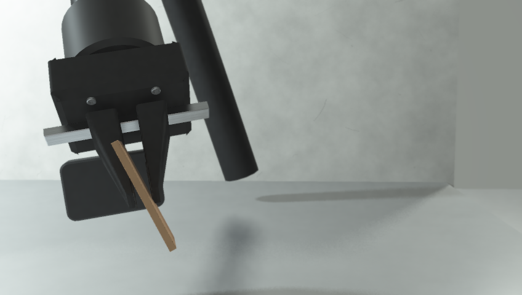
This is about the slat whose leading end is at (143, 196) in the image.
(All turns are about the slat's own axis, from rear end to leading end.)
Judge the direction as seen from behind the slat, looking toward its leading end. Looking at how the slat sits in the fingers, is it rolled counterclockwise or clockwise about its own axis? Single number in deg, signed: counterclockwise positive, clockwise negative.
-17
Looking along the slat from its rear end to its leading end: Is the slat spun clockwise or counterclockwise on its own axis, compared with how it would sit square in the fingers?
Clockwise
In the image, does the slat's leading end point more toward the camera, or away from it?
Toward
